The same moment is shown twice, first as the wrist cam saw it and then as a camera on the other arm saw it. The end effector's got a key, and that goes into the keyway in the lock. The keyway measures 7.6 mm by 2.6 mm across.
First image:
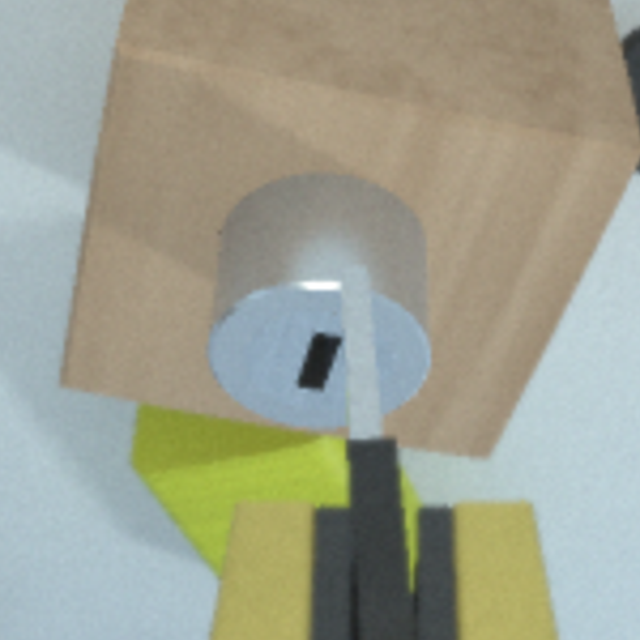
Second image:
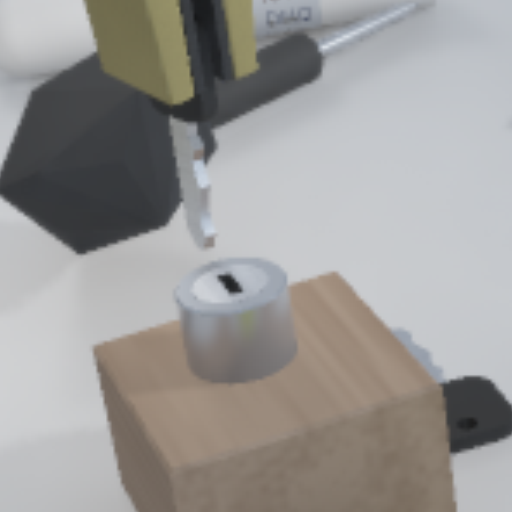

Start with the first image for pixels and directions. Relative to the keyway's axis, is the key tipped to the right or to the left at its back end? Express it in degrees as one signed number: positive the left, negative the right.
-3.5
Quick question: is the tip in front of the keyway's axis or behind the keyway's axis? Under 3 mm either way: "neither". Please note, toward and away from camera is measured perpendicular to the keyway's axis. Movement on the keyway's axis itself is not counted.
in front
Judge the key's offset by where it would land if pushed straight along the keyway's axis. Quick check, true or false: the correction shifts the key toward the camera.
False
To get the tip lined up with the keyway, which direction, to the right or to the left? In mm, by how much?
left, 2.6 mm
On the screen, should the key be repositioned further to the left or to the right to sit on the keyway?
It should be repositioned further to the left.
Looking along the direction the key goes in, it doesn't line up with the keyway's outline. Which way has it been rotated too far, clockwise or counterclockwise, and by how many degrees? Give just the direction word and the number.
counterclockwise 14.7
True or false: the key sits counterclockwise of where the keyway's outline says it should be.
True.
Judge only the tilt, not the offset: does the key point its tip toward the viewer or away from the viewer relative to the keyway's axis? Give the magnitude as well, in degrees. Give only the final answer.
away, 5.4°
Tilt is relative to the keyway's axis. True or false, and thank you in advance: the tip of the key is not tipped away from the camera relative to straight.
False
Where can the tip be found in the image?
(352, 277)
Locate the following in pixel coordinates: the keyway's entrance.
(318, 361)
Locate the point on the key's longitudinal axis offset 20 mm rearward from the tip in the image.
(367, 459)
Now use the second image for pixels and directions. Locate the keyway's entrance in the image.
(230, 284)
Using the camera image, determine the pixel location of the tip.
(205, 247)
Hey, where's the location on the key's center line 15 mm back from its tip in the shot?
(192, 167)
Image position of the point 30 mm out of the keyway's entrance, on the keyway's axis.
(202, 125)
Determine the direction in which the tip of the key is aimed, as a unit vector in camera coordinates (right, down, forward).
[0.17, 0.90, 0.39]
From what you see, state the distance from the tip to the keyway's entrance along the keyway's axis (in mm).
1.5 mm
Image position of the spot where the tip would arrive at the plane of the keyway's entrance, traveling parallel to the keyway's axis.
(206, 254)
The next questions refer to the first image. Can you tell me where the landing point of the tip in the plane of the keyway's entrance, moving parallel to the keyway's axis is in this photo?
(352, 263)
